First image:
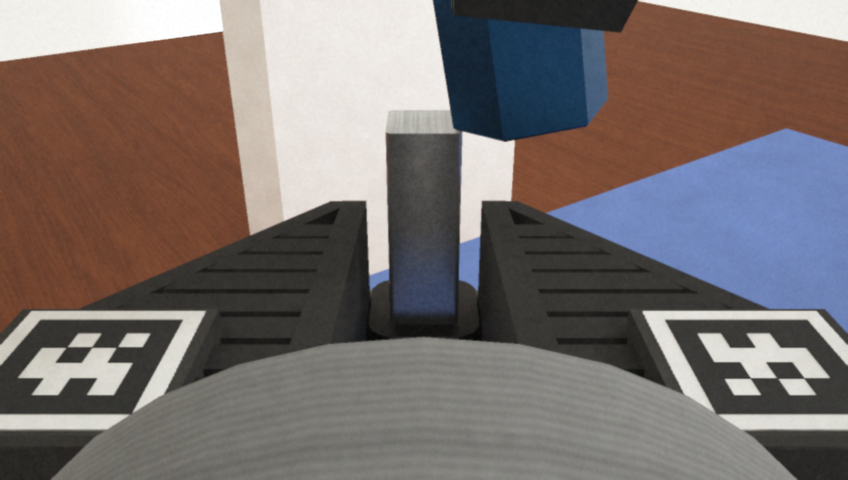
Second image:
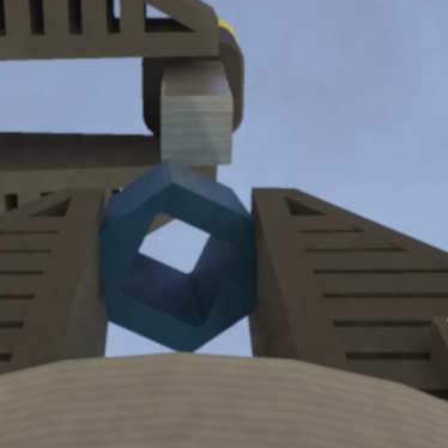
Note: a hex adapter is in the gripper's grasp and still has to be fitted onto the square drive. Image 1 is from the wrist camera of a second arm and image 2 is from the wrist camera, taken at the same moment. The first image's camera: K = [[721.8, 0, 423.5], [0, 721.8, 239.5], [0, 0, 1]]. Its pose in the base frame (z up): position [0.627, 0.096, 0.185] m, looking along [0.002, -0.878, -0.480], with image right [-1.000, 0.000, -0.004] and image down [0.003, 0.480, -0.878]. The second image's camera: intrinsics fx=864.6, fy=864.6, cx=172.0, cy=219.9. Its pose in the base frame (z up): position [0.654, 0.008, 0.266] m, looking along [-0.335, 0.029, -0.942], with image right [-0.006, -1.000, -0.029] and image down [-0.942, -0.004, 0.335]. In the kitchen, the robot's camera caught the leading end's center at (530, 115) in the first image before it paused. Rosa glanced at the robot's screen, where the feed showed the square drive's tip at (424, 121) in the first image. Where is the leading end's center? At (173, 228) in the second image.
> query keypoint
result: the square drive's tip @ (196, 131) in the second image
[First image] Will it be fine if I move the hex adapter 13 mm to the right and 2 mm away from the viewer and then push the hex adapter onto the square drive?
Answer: Not yet. That move goes the wrong way. Tilt the hex adapter's back end 10.0° to the right, pivoting on its leading end. Turn it 25.7° anticlockwise, as seen from its back end. Move the hex adapter 13 mm to the left and 2 mm away from the viewer. Then slide it straight on.

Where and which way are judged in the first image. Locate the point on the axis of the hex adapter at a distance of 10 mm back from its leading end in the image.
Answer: (521, 33)

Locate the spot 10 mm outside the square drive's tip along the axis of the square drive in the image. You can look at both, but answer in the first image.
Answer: (424, 41)

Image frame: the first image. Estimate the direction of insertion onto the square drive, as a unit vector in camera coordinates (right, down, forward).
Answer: [0.00, 0.89, 0.46]

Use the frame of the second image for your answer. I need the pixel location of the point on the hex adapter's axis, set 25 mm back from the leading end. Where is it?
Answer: (179, 269)

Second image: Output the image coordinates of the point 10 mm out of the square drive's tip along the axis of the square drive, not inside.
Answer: (198, 151)

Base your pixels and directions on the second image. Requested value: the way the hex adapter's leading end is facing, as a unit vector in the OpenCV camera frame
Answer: [-0.03, -0.17, 0.98]

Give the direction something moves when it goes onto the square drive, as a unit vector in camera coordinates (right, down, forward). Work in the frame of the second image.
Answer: [0.00, -0.34, 0.94]

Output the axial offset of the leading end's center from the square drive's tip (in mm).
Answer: 2 mm

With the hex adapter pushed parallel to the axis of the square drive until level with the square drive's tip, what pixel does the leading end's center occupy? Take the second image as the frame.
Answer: (173, 223)

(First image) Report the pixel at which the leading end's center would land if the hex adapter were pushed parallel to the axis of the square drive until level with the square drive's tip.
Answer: (529, 129)
